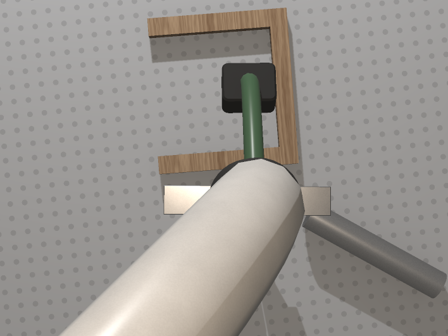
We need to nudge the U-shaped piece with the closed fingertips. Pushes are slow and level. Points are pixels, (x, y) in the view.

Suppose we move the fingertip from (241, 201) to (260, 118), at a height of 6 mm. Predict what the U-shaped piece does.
It slides, and turns counterclockwise by about 5° (seen from above).

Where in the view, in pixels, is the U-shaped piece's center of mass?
(241, 90)
